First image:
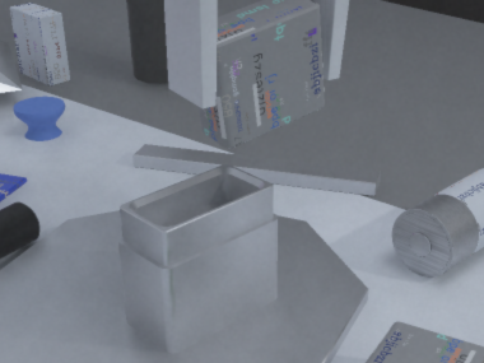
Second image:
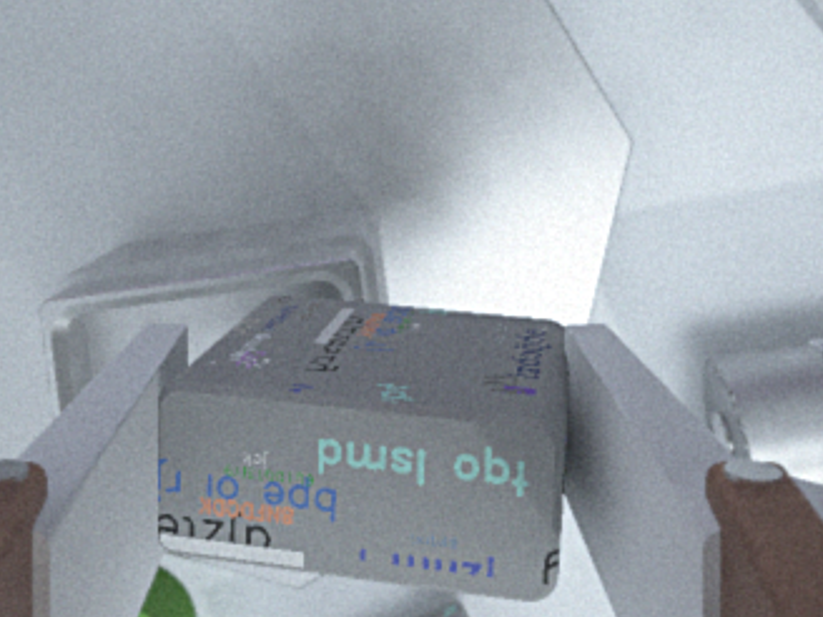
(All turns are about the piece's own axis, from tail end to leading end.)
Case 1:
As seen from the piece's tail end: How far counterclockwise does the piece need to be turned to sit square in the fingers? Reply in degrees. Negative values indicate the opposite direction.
2

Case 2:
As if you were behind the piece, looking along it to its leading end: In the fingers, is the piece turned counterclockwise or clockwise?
clockwise
